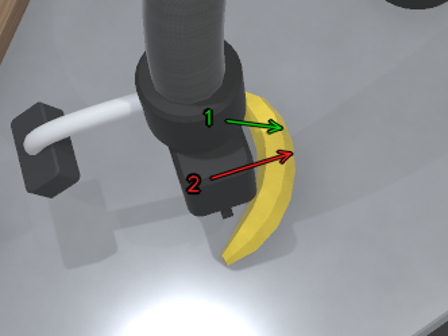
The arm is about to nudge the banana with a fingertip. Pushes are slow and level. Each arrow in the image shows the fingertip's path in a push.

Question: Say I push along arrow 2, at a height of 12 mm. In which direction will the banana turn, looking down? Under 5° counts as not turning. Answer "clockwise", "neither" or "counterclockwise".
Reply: clockwise
